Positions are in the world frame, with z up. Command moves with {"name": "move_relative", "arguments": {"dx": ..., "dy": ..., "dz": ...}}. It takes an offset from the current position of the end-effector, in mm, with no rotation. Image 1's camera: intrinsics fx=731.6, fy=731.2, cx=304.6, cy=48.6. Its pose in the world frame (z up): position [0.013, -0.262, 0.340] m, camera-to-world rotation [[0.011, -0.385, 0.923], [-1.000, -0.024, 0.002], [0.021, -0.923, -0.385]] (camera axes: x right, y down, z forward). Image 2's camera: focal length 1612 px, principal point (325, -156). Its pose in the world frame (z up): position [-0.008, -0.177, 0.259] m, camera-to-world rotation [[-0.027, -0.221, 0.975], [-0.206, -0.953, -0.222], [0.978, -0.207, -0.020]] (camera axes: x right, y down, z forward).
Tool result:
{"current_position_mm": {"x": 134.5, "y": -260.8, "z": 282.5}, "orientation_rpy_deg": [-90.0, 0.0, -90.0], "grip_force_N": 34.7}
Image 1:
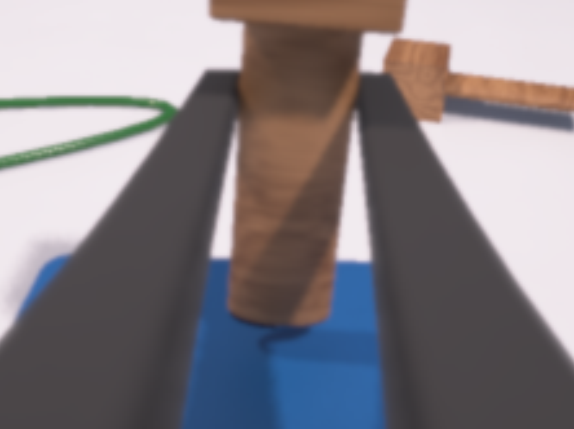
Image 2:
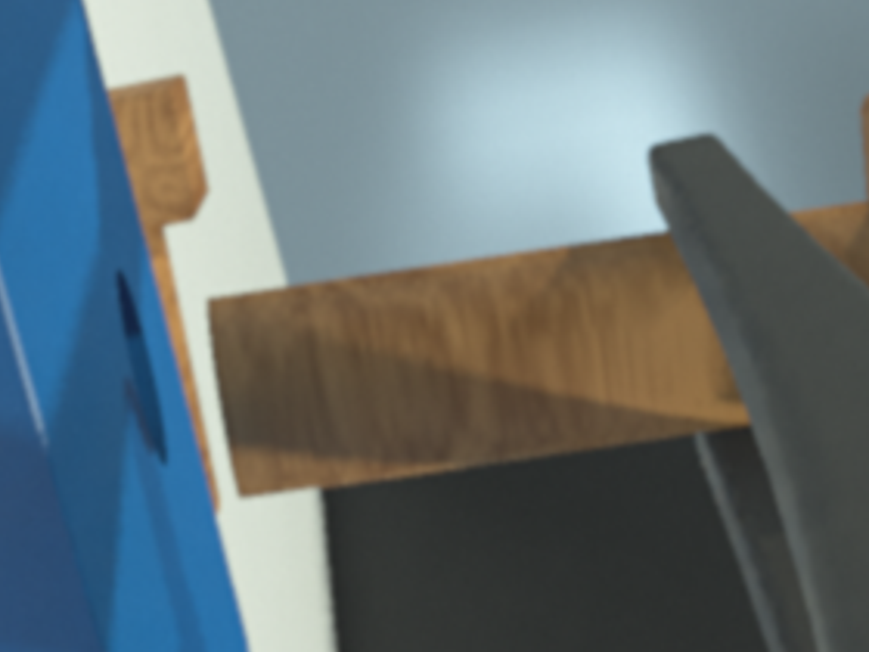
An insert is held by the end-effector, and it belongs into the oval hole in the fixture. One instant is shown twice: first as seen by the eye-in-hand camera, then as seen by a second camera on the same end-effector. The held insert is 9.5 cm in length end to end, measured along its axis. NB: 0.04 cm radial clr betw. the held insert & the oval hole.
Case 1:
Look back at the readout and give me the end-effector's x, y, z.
{"x": 134.5, "y": -260.8, "z": 282.5}
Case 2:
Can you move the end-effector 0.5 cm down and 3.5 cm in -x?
{"name": "move_relative", "arguments": {"dx": -35.0, "dy": 0.0, "dz": -5.0}}
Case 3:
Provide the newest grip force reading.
34.7 N
